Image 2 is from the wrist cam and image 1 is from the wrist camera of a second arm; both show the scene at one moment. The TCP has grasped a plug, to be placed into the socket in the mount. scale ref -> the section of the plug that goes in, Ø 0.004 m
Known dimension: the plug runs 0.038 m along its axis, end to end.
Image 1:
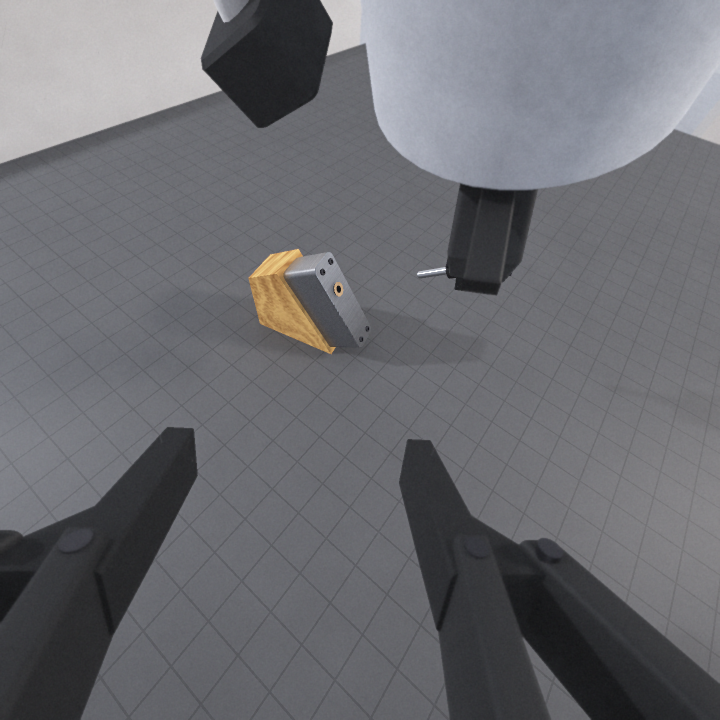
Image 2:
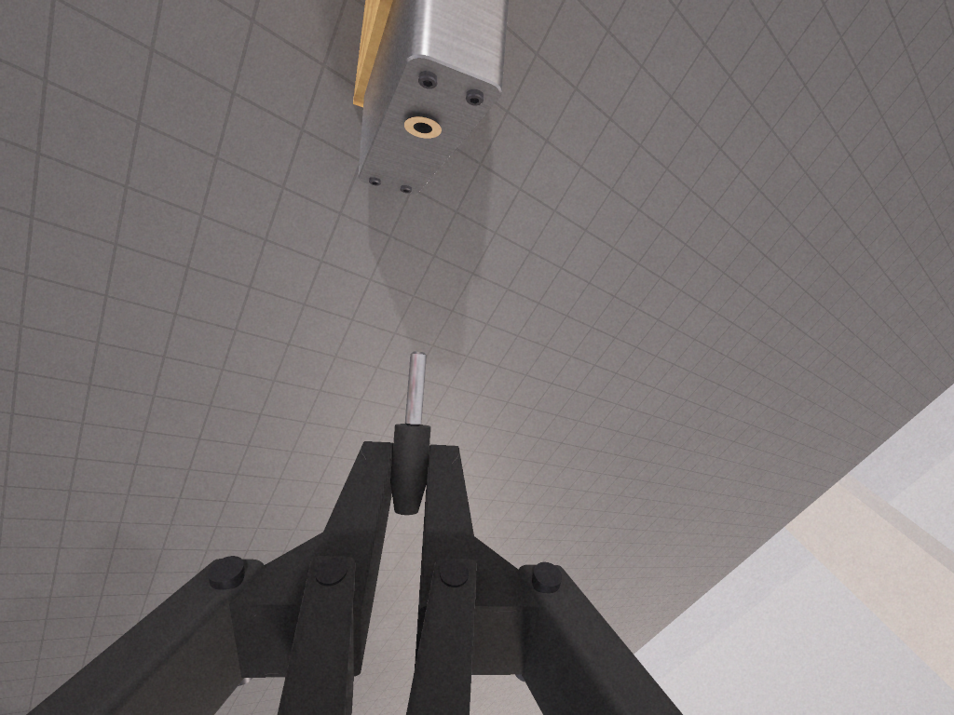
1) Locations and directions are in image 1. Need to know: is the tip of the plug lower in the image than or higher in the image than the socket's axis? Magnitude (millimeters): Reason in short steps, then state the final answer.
Tip at [418, 275], socket at [338, 289]
Gap along the axis ≈ 55.9 mm
Pushed straight in, it lands at [338, 283]
Its miss has a component of 5.3 px up in the image
Scale that way ≈ 1.59 px/mm
Offset = 5.3 / 1.59 = 3.3 mm
=> 3.3 mm higher

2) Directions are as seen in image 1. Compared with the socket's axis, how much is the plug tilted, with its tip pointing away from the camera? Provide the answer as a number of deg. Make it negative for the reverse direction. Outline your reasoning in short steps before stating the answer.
If it were straight, the plug would be seen about 64° from end-on
It's seen about 61° from end-on
Its back end leans 64 - 61 = 3° toward the camera, so its tip points away from the camera
=> 3
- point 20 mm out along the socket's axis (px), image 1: [364, 286]
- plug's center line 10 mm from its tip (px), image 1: [435, 272]
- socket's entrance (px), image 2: [422, 127]
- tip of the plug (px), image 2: [418, 352]
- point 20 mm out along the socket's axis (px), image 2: [416, 207]
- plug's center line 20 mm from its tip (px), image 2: [412, 433]
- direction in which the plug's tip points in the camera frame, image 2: [0.07, -1.00, 0.07]
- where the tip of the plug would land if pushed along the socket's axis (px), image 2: [435, 126]
